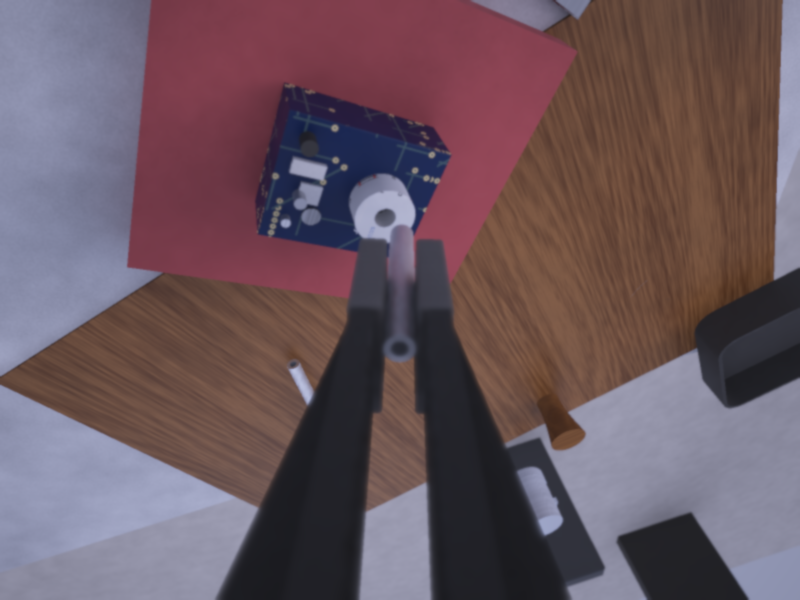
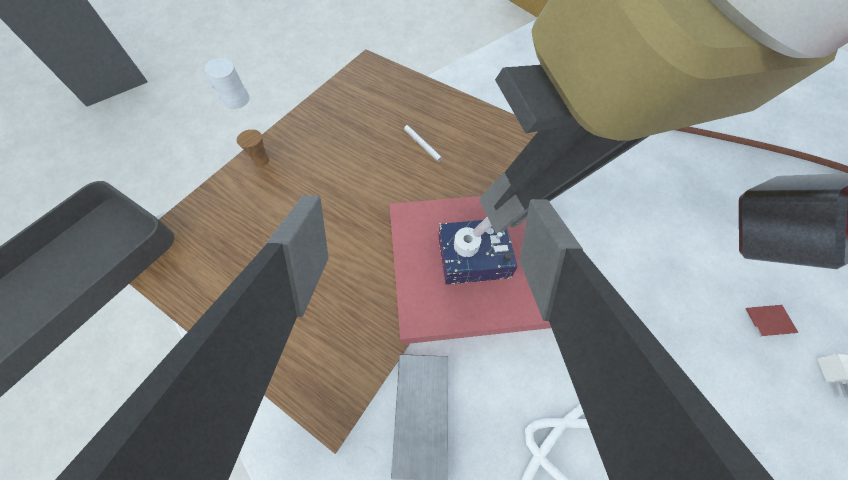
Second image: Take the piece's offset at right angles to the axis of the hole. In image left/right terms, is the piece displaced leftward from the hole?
No
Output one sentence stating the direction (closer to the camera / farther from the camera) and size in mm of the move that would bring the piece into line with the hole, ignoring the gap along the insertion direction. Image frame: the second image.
Move it 6 mm farther from the camera.
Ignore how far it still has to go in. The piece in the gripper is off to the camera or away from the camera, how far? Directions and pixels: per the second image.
To the camera, 6 mm.
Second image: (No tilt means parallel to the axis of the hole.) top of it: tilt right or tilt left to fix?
left
